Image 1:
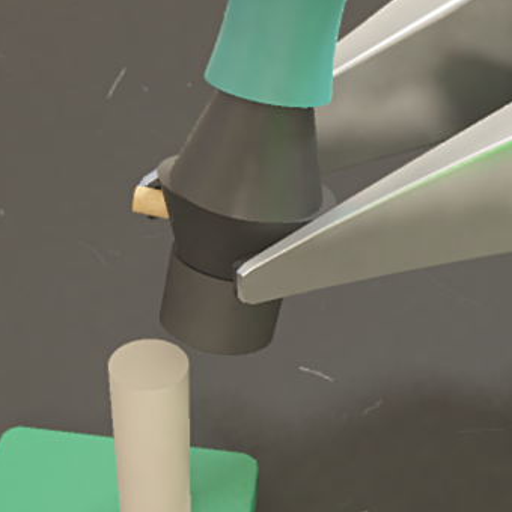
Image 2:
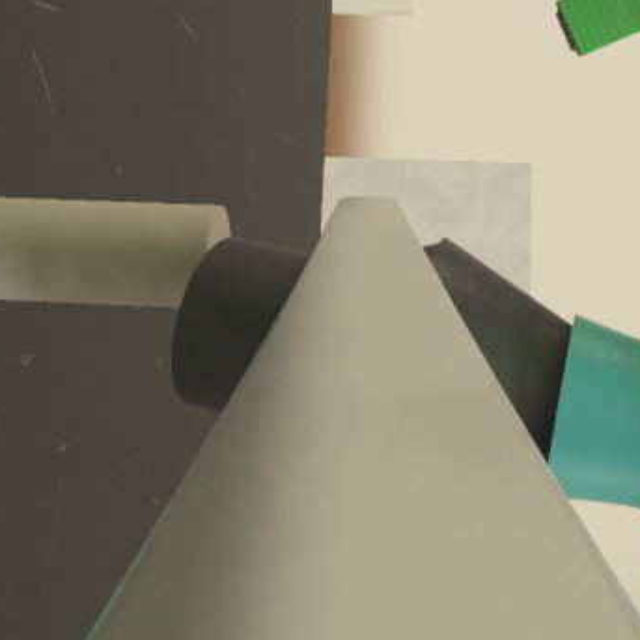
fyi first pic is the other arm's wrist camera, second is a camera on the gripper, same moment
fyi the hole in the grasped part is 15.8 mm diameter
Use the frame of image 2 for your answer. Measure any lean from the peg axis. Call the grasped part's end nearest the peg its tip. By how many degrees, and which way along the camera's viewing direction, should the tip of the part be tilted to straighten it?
10.1° toward the camera
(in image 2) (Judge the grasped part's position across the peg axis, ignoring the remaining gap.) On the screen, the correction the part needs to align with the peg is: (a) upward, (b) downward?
(a) upward
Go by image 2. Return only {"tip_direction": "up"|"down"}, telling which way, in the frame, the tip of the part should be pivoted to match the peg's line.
{"tip_direction": "down"}
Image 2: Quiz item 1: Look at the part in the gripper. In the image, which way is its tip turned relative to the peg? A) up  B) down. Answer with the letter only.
A
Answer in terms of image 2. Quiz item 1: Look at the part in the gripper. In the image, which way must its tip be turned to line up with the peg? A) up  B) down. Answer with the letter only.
B
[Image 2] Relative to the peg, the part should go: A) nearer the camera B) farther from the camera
B
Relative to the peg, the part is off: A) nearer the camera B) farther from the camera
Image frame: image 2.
A
